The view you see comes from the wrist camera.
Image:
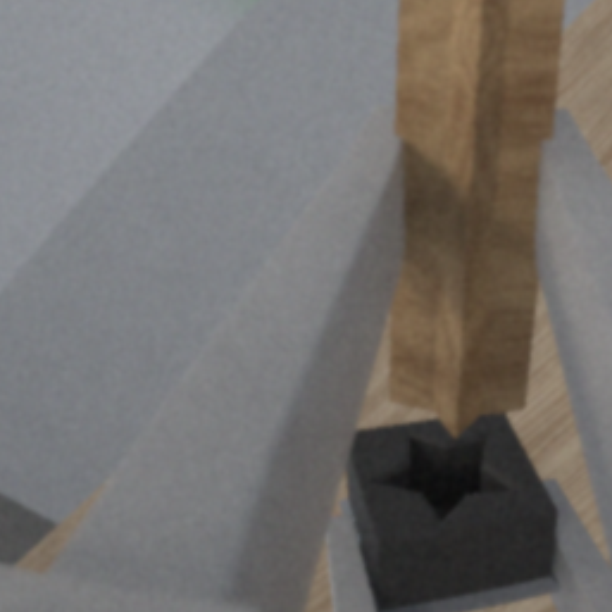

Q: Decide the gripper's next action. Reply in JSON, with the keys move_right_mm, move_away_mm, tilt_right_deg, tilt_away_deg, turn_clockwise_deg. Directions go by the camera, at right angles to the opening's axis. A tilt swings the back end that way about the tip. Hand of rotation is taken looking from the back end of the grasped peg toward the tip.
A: {"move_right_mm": -1.8, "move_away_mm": 7.8, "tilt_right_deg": -1, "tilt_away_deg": 0, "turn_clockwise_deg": 0}
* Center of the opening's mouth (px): (445,470)
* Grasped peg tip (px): (457,398)
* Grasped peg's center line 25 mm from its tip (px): (465,265)
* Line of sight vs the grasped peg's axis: 50 degrees
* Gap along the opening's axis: 24 mm
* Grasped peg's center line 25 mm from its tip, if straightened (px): (461,264)
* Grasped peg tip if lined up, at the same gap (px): (447,368)
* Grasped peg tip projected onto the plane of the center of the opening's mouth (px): (455,500)
